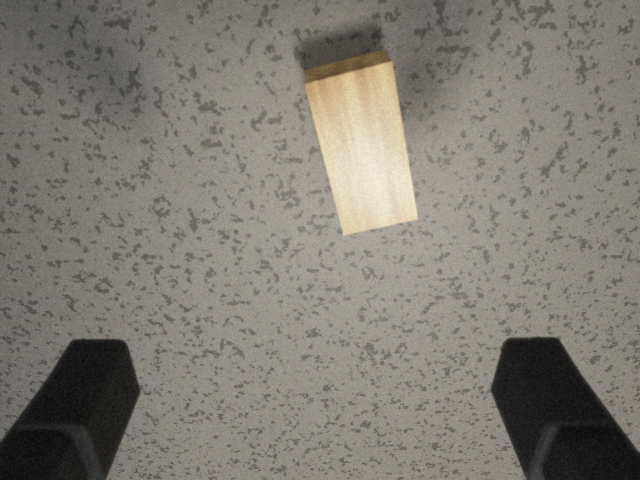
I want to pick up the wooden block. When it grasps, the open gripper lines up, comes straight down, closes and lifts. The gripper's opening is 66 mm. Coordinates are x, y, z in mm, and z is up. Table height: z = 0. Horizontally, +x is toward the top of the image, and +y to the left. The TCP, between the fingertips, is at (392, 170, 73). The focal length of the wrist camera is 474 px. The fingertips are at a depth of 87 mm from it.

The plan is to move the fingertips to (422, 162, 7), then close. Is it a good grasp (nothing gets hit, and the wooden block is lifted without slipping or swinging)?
Yes.

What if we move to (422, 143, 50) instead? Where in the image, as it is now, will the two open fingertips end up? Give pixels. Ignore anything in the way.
(283, 165) and (625, 165)

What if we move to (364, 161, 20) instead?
(236, 306) and (450, 305)
